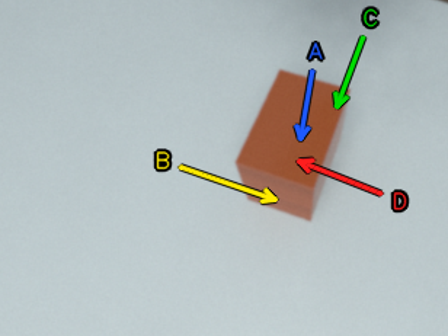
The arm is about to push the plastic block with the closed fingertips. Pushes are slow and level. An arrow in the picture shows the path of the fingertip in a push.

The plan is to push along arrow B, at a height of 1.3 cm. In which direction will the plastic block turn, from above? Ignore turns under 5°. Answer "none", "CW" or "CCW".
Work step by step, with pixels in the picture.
The push goes from (181, 167) to (275, 199).
In the picture, it goes mostly right.
The center of mass is at (295, 148). Projected to the push's height, it's at (295, 158).
The push's line passes below the center of mass.
Pushing right, below the center of mass, turns it counterclockwise.
Answer: CCW
